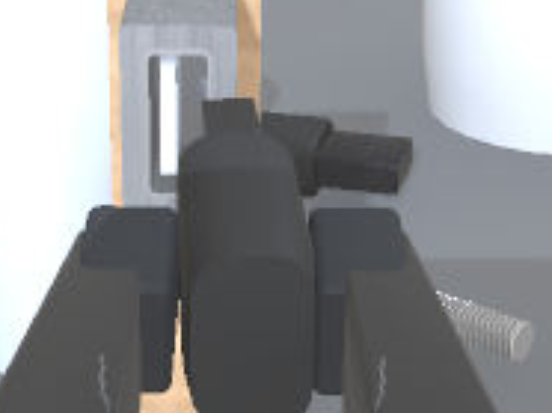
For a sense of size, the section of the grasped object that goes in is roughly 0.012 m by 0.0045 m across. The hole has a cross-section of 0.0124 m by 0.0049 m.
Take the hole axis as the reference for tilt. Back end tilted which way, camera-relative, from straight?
Toward the camera.

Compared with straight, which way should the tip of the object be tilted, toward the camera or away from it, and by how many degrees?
Toward the camera, 2°

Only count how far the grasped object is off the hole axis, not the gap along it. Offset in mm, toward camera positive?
-3.2 mm

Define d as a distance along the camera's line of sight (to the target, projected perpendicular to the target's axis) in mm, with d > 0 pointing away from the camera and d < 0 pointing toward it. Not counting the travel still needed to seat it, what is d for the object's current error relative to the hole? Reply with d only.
3.2

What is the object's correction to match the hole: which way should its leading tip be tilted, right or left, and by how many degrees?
Right, 3 degrees

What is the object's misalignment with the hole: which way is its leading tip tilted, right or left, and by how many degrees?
Left, 3 degrees

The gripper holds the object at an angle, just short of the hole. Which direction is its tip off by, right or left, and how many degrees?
Left, 3 degrees

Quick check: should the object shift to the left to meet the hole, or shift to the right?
It should shift to the left.

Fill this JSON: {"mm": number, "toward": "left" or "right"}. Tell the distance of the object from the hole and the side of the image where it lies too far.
{"mm": 4.4, "toward": "right"}

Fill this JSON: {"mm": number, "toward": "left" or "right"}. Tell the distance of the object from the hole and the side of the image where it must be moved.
{"mm": 4.4, "toward": "left"}
